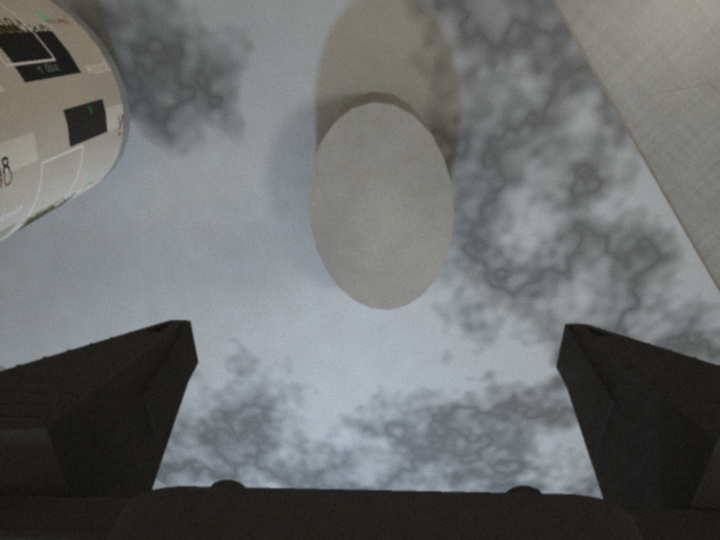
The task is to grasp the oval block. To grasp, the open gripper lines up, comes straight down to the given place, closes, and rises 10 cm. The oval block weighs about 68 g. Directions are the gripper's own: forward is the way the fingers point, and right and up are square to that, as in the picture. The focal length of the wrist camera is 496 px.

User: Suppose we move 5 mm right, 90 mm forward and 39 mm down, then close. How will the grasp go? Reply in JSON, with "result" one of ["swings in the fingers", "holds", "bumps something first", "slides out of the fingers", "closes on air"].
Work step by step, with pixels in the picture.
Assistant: Open fingertips: [293, 294] and [485, 295]
Their height above the table: 9 mm
Way in: clear.
The fingers overlap it by 17 mm from their tips.
They meet a corner or a slope.
That's too steep for friction to hold.
Answer: {"result": "slides out of the fingers"}
